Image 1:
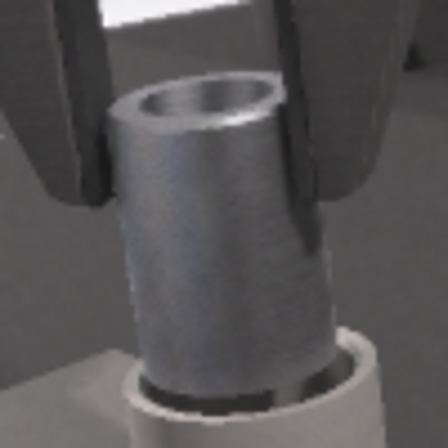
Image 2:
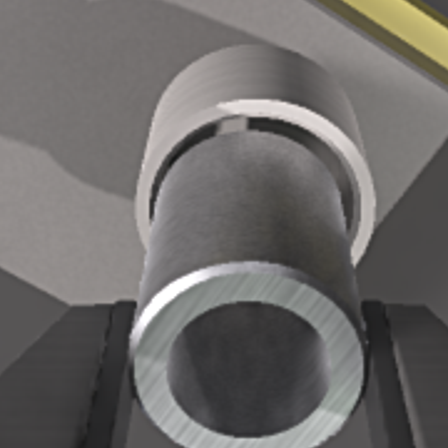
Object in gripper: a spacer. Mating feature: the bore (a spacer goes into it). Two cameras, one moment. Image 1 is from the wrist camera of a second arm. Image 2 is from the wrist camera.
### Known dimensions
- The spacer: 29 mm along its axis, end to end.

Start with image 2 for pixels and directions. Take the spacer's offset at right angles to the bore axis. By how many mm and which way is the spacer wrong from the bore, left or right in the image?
0.7 mm left

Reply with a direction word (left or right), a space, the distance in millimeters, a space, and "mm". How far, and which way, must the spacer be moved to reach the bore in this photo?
right 0.7 mm

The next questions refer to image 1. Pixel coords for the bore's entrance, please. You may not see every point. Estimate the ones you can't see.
[249, 368]

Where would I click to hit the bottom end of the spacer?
[241, 356]

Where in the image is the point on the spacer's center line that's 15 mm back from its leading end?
[222, 223]

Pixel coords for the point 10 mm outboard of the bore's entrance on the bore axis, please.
[237, 281]

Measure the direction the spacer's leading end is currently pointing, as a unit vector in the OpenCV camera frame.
[0.13, 0.92, 0.37]

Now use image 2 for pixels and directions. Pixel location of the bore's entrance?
[255, 211]

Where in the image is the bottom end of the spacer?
[248, 216]

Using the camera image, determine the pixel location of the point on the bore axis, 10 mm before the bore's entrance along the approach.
[255, 255]

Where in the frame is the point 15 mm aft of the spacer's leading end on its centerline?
[248, 287]

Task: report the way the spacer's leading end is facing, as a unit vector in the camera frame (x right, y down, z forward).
[0.00, -0.38, 0.92]

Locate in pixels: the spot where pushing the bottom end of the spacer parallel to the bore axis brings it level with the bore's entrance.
[248, 211]

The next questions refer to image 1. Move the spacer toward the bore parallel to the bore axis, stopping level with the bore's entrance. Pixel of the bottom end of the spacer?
[242, 368]

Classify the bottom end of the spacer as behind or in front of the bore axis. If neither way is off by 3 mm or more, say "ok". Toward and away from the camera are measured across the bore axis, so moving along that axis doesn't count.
ok
